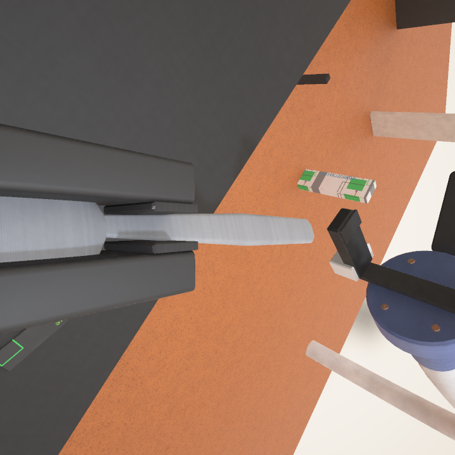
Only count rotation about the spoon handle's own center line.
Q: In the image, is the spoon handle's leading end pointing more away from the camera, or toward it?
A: away
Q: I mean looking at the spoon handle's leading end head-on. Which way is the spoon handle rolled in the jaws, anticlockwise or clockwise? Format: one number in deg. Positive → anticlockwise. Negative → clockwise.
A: -16
